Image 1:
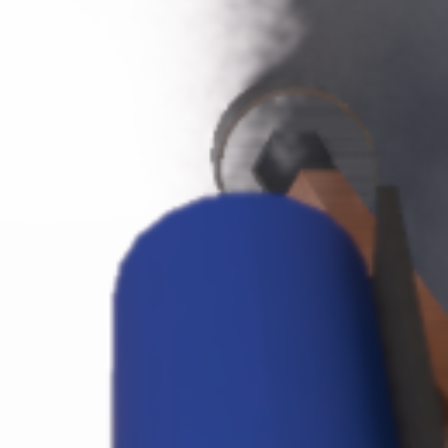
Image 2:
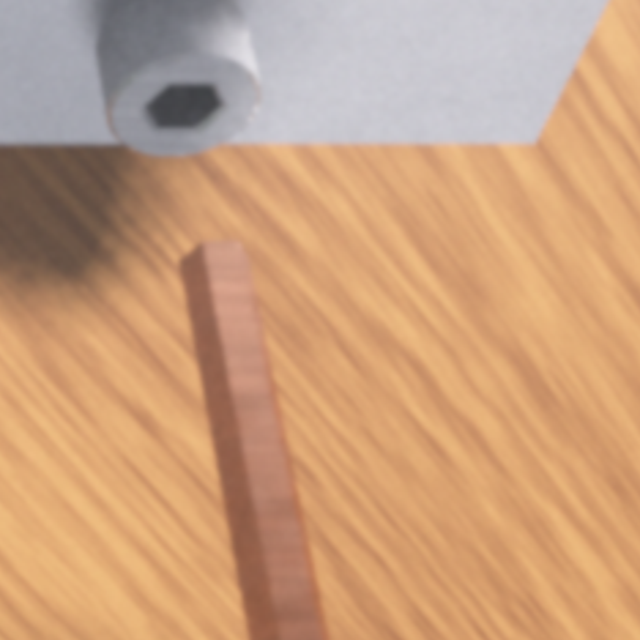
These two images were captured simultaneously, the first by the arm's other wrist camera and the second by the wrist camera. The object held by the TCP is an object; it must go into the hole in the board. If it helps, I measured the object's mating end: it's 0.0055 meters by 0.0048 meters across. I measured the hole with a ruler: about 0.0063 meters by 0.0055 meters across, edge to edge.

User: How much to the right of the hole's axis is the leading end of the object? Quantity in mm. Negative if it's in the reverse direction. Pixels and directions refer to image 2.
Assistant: 0.0
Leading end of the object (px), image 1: [319, 204]
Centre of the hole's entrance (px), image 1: [297, 170]
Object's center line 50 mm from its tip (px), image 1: [424, 367]
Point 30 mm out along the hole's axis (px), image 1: [343, 239]
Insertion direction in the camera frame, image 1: [0.00, 0.07, 1.00]
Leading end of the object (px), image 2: [213, 257]
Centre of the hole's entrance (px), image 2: [184, 109]
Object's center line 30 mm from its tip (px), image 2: [281, 600]
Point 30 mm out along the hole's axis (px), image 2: [244, 416]
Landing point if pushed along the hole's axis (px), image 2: [183, 109]
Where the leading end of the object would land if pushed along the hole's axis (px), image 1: [298, 171]
